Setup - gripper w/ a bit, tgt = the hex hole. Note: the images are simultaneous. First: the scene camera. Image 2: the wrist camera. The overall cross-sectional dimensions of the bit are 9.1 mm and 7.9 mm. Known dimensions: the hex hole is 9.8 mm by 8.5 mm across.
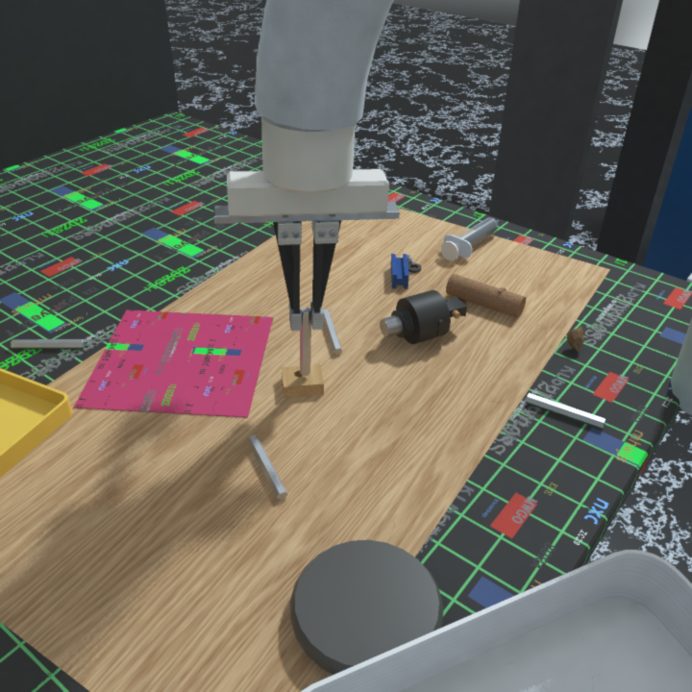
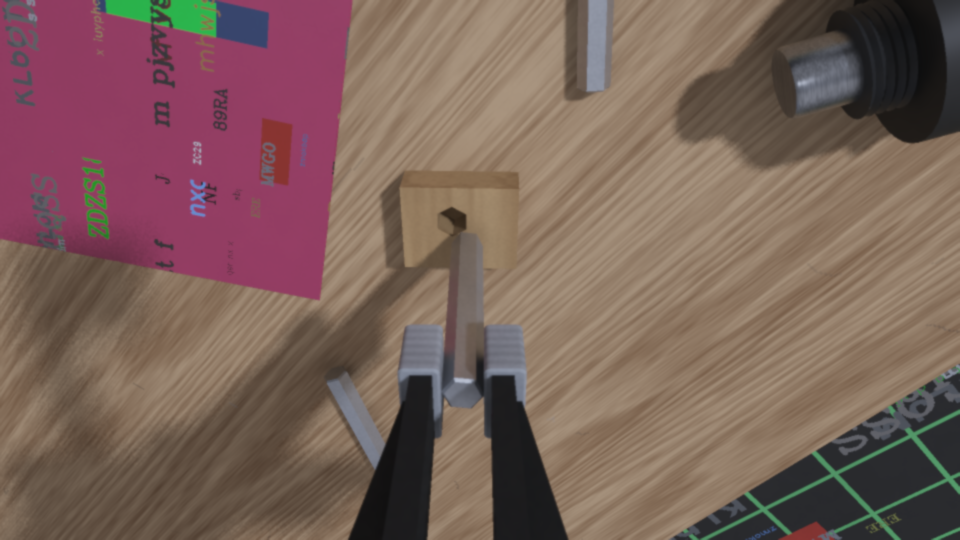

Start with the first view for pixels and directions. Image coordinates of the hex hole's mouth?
(299, 373)
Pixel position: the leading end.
(305, 373)
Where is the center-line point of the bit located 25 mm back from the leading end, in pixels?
(305, 349)
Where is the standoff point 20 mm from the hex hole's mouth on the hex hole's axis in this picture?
(298, 355)
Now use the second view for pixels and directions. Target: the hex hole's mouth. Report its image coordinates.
(452, 221)
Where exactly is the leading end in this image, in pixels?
(467, 243)
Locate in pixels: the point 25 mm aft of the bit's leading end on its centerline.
(465, 290)
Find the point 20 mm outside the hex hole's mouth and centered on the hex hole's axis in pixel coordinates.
(447, 256)
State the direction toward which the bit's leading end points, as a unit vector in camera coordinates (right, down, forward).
[0.00, -0.52, 0.86]
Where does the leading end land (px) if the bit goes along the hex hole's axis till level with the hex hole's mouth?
(467, 236)
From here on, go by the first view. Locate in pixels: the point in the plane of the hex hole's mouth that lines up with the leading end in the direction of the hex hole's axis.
(305, 377)
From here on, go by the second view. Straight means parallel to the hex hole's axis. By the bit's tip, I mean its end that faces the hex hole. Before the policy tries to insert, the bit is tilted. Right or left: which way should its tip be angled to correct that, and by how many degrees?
Right, 1.8 degrees
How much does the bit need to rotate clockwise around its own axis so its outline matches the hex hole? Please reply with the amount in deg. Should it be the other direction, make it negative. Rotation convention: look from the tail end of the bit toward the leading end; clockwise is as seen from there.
+23.3
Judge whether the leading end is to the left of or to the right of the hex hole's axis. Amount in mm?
5 mm right
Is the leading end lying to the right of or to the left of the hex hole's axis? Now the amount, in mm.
5 mm right
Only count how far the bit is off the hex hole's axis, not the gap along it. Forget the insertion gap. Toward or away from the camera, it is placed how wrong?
Too far away from the camera
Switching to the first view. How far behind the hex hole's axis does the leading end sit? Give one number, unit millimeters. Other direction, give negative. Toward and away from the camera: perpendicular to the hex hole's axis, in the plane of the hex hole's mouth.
-5
